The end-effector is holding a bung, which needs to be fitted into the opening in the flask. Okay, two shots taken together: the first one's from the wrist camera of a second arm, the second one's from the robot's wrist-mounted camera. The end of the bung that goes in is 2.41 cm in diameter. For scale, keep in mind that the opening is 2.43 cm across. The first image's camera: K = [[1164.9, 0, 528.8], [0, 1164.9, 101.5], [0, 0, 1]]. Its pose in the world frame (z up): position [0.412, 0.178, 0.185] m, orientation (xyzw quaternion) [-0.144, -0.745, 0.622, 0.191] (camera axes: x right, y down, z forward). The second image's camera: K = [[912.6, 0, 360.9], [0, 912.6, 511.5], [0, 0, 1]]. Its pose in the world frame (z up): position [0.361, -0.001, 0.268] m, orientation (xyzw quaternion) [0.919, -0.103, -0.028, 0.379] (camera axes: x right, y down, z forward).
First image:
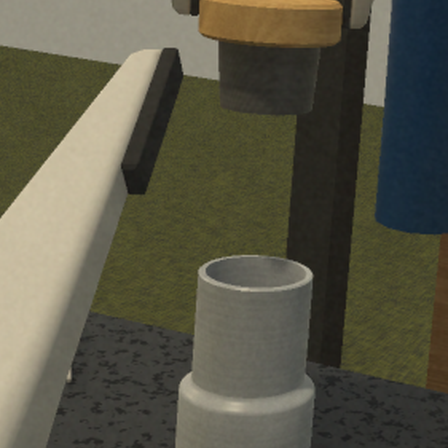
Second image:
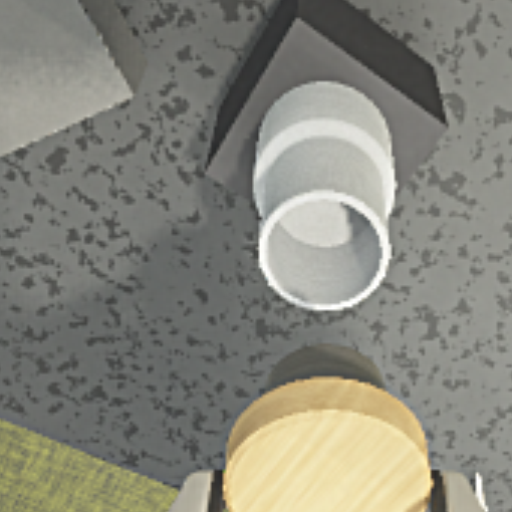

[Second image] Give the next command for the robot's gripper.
Move the bung 6.0 mm toward the camera. Then guide it straight in.
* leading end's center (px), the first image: (266, 106)
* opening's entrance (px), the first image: (256, 271)
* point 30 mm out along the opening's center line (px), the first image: (265, 152)
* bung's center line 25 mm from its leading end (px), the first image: (271, 4)
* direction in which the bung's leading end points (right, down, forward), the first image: [-0.09, 0.98, 0.16]
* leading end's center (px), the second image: (325, 394)
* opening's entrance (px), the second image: (324, 254)
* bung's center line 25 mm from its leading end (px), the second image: (328, 488)
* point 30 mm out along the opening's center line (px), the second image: (323, 335)
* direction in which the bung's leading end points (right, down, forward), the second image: [-0.04, -0.70, 0.71]
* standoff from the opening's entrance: 40.1 mm
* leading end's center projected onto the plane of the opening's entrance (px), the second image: (325, 280)
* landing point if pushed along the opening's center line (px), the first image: (254, 264)
